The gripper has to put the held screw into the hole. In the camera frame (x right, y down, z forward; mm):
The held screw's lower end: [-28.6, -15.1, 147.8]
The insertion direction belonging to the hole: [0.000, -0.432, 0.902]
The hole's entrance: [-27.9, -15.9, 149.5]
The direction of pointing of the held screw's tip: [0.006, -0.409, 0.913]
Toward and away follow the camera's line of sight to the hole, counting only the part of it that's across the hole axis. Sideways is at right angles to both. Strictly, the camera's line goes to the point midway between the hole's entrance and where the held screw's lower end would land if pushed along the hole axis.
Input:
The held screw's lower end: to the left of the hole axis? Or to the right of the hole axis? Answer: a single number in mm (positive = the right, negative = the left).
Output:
-1
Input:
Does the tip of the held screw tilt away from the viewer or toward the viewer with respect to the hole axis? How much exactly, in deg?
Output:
1 degree away
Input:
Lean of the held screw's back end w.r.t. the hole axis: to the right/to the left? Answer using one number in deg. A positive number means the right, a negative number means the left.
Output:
-1
